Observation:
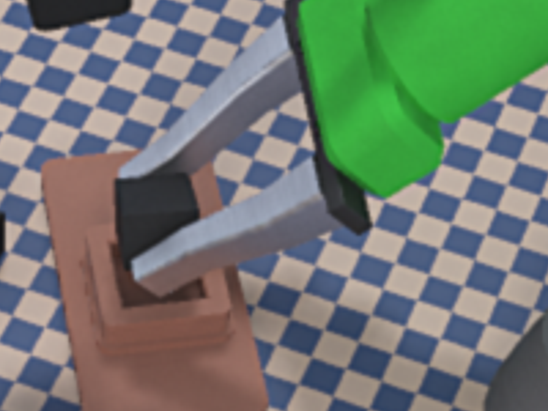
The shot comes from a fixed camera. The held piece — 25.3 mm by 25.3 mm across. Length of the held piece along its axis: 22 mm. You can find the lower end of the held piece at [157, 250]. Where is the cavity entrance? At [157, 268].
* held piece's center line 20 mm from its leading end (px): [156, 196]
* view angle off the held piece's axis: 60.7 degrees
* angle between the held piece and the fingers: 52.2 degrees
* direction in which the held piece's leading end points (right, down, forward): [0.05, 0.78, 0.62]
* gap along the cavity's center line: 10 mm
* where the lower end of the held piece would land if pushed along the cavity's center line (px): [156, 269]
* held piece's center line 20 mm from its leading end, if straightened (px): [159, 210]
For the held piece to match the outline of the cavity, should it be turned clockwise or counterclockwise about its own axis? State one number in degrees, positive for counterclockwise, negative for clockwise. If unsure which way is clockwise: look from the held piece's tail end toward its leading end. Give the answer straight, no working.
2.5
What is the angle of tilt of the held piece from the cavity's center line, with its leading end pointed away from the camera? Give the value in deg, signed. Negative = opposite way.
-20.7
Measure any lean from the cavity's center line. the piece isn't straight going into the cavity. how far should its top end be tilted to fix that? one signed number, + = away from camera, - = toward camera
-20.7°
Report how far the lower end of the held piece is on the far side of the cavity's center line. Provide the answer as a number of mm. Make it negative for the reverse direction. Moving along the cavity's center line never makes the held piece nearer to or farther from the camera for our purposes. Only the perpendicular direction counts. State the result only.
0
